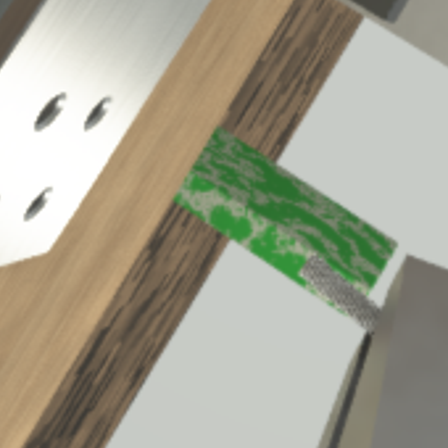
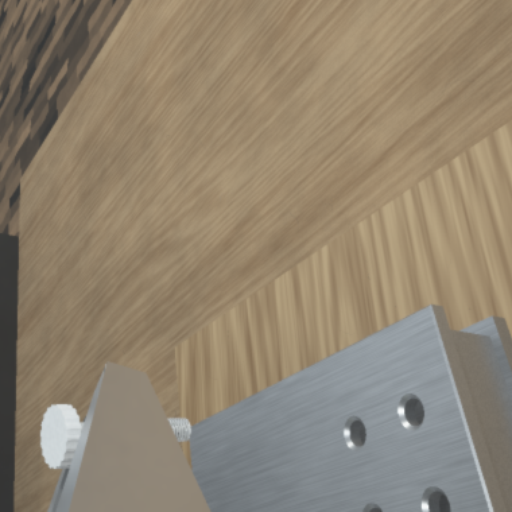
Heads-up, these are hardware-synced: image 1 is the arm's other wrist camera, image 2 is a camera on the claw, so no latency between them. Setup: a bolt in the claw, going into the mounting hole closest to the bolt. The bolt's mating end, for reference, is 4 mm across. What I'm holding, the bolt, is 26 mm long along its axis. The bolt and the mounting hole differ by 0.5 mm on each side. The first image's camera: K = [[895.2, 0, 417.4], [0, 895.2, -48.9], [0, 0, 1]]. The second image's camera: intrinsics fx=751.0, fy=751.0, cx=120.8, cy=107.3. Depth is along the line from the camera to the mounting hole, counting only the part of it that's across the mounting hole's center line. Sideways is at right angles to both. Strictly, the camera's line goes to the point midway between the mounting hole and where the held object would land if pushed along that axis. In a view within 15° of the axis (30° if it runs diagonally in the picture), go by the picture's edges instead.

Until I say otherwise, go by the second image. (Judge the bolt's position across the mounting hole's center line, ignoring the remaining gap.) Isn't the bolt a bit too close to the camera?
Yes
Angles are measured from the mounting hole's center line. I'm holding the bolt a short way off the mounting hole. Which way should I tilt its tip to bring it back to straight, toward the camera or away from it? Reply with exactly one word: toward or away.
toward
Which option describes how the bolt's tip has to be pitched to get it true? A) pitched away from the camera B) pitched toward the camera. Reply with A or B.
B
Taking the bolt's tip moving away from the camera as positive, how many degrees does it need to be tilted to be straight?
-6°
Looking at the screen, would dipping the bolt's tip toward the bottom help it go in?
Yes
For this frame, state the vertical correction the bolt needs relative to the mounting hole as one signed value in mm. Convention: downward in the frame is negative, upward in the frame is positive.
+2.2 mm
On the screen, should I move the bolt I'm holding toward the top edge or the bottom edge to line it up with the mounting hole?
top
